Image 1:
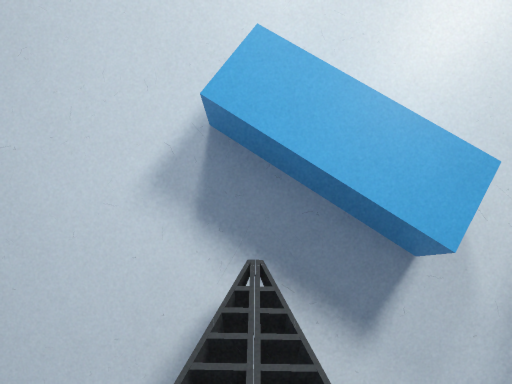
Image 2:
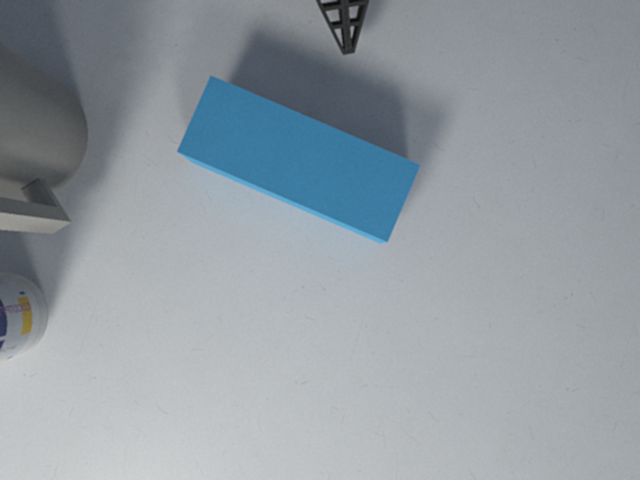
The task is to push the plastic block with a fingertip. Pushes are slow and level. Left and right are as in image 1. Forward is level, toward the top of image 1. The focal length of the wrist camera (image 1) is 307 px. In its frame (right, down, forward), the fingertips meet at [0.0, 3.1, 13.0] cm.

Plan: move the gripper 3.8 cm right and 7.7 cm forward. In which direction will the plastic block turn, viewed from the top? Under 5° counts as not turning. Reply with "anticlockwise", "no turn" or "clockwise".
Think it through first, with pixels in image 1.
The push goes from [255, 266] to [332, 102].
In image 1, it goes mostly up.
The center of mass is at [337, 140].
The push's line passes left of the center of mass.
Pushing up, left of the center of mass, turns it clockwise.
Answer: clockwise
